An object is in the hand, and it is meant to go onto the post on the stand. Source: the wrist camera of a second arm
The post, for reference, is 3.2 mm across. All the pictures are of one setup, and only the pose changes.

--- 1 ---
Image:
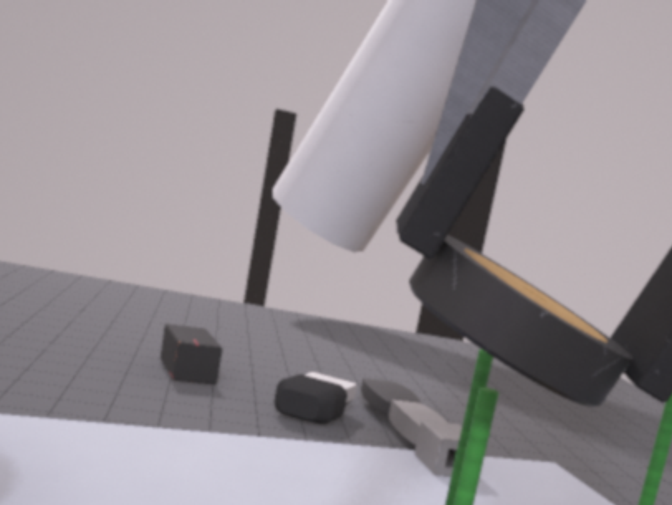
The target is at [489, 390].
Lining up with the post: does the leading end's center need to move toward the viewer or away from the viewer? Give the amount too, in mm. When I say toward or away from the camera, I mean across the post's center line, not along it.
Toward, 0.9 mm
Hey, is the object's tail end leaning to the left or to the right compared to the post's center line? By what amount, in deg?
Right, 20°
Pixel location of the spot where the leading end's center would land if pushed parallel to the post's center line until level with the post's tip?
[493, 389]
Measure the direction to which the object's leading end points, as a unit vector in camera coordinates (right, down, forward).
[-0.53, 0.82, 0.20]

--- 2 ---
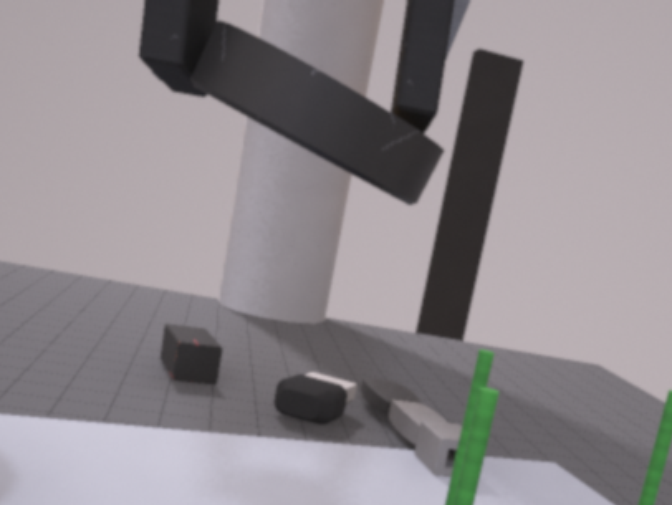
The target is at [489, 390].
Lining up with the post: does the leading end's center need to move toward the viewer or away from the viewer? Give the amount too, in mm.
Away, 2.1 mm
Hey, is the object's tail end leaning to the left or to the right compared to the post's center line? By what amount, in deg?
Right, 17°
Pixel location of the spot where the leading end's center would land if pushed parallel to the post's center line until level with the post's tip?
[271, 349]
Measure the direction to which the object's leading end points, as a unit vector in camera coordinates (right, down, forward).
[-0.48, 0.86, 0.17]

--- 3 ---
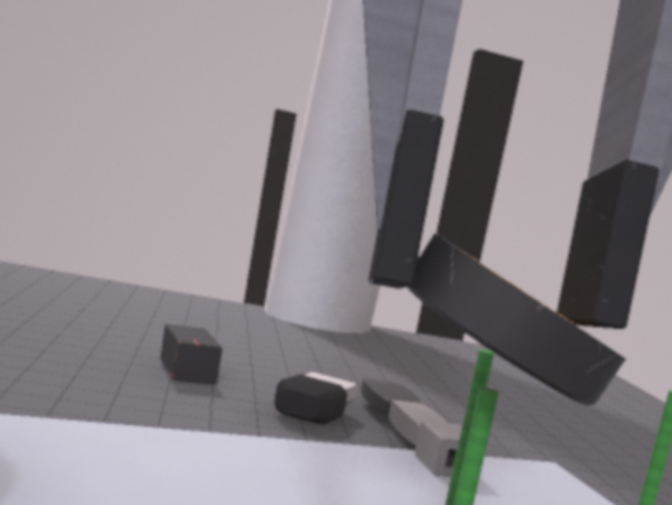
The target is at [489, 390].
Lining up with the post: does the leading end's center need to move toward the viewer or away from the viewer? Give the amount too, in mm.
Toward, 1.8 mm
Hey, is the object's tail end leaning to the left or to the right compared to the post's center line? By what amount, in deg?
Right, 21°
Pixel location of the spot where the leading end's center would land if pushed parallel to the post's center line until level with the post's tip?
[488, 387]
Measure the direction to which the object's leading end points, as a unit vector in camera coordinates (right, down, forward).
[-0.54, 0.83, 0.14]

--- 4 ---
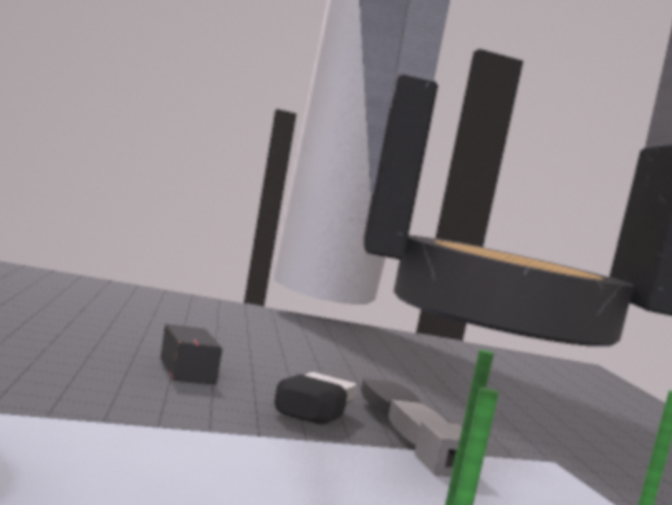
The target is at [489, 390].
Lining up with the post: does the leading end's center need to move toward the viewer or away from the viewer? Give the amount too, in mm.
0.0 mm
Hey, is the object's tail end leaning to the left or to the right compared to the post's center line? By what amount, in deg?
0°
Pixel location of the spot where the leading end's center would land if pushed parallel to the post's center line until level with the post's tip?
[489, 390]
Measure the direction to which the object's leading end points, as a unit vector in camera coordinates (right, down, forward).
[-0.21, 0.96, 0.21]
